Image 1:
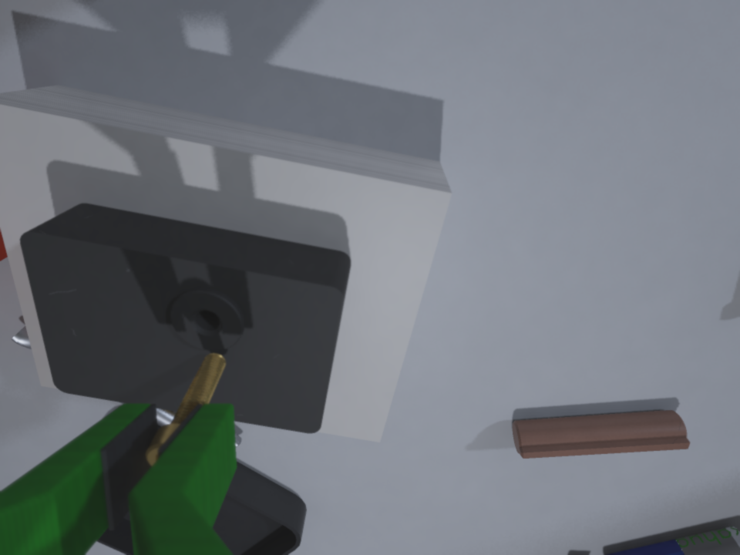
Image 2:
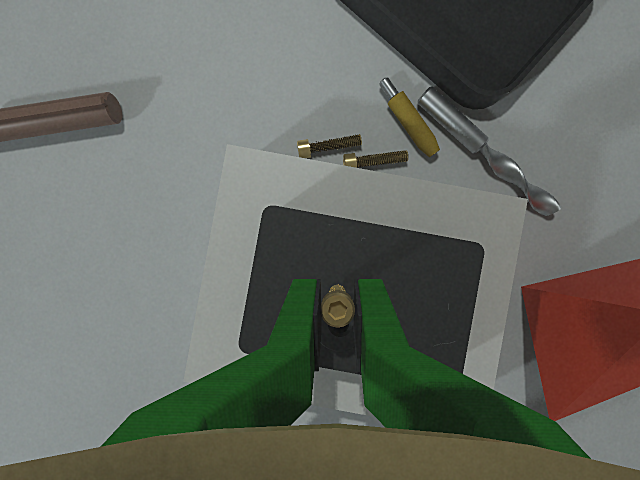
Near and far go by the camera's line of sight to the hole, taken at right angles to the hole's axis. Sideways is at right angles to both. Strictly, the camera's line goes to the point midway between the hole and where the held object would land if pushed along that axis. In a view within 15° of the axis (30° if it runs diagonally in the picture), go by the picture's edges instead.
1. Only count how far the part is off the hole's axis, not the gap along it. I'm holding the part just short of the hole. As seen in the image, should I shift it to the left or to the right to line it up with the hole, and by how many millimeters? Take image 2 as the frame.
To the right, 1 mm

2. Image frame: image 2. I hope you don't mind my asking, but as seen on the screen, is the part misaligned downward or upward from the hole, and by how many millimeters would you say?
Upward, 12 mm

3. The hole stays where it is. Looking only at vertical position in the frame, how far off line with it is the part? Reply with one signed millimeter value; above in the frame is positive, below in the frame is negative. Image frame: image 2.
+12 mm

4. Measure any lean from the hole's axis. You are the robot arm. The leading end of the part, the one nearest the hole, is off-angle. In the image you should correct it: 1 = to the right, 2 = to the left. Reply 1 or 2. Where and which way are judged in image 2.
2

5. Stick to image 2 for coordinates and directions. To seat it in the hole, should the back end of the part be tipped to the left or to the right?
right

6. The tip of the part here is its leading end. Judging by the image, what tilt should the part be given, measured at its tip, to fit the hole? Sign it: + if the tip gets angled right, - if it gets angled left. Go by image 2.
-2.7°
